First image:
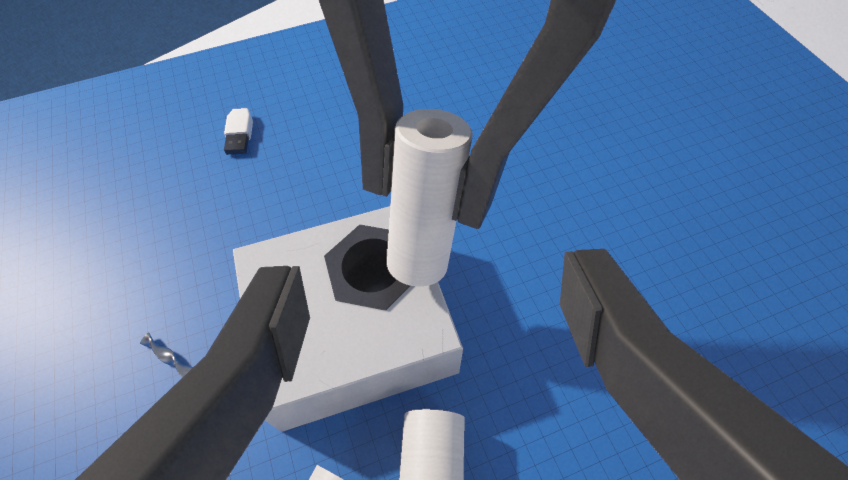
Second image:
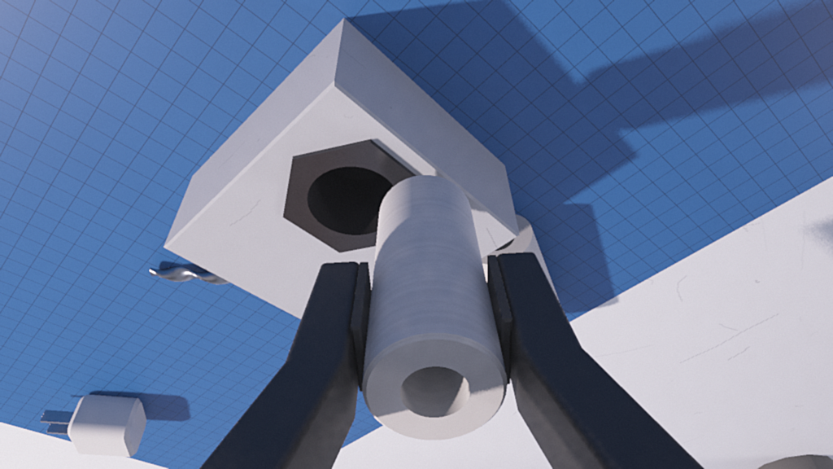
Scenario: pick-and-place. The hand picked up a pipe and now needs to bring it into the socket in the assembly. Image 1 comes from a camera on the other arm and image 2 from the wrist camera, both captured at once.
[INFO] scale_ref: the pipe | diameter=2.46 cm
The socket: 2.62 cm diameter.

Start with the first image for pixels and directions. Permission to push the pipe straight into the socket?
No. Tilt the pipe's tail end 8° left and 13° to the near side, pivoting on its leading end. Move the pipe 18.8 mm left and 8.1 mm to the far side. Then push it straight in.
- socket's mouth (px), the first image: [371, 264]
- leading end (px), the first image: [417, 263]
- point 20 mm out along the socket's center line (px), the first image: [366, 240]
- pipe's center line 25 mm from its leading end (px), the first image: [423, 217]
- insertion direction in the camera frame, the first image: [0.02, 0.51, 0.86]
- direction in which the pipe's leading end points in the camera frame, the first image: [-0.09, 0.71, 0.70]
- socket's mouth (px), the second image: [353, 202]
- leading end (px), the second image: [425, 217]
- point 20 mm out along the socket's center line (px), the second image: [349, 254]
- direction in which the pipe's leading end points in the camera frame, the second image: [-0.01, -0.49, 0.87]
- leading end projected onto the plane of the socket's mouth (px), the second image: [424, 190]
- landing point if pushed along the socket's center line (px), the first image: [417, 275]
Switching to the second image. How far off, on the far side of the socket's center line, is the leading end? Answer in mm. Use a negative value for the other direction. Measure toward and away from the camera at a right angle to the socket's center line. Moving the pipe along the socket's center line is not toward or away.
-5.1
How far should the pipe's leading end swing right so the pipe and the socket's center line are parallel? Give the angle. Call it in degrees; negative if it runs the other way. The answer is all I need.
-1
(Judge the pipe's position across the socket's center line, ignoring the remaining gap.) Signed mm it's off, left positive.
-19.8 mm
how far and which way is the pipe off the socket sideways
19.8 mm right
